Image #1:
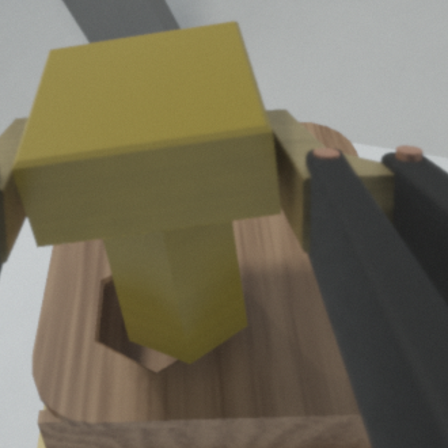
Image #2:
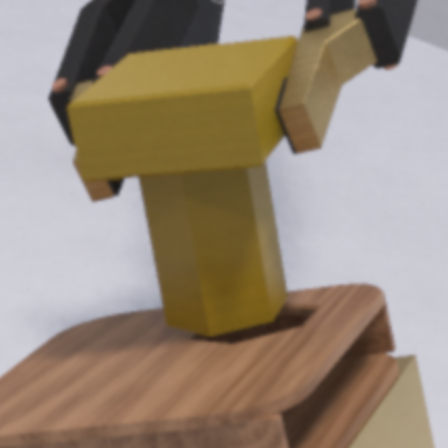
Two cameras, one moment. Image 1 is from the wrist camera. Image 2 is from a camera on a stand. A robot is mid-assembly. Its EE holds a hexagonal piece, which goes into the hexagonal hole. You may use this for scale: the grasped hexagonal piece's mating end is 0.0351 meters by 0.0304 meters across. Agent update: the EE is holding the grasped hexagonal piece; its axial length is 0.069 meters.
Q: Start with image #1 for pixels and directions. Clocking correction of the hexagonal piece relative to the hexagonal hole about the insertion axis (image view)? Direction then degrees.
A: CW 2 deg

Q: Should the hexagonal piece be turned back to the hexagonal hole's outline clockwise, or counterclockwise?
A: clockwise

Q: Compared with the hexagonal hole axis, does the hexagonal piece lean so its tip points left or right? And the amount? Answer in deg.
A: 5° right

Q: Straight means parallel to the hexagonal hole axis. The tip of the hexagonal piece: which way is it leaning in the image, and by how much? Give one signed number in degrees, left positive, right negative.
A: -5°

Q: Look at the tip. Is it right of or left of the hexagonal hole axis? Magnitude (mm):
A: 8 mm right

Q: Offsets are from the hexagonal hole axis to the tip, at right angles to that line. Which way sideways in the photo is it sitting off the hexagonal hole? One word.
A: right

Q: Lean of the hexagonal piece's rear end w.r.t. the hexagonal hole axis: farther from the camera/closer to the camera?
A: farther

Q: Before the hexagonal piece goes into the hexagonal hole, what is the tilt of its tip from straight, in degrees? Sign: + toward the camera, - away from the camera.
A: +6°

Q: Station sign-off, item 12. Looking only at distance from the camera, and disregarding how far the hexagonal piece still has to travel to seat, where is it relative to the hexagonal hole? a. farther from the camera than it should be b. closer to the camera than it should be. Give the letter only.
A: b

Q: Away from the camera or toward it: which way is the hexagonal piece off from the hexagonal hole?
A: toward

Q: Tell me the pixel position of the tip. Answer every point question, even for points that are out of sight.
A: (186, 305)

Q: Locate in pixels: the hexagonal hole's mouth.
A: (156, 307)

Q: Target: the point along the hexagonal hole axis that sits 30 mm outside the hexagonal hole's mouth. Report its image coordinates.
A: (147, 231)

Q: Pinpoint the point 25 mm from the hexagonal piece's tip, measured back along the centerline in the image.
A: (171, 234)

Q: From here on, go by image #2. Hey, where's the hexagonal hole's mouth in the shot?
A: (255, 322)

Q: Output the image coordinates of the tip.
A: (227, 311)

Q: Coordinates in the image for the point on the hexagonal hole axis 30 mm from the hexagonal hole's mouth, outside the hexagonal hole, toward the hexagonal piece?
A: (231, 217)

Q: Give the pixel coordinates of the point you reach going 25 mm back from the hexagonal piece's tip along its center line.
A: (212, 226)

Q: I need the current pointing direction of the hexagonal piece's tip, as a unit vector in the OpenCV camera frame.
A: [0.20, 0.92, 0.34]

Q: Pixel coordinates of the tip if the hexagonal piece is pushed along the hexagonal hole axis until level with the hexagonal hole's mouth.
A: (230, 323)

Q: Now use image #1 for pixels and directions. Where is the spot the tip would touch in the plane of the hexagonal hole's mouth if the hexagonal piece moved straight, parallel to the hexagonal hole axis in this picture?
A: (187, 313)

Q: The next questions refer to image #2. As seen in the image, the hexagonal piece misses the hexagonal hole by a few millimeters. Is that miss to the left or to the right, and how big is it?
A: To the left, 7 mm

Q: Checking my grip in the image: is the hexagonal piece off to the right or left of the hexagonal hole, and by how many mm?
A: Left, 7 mm
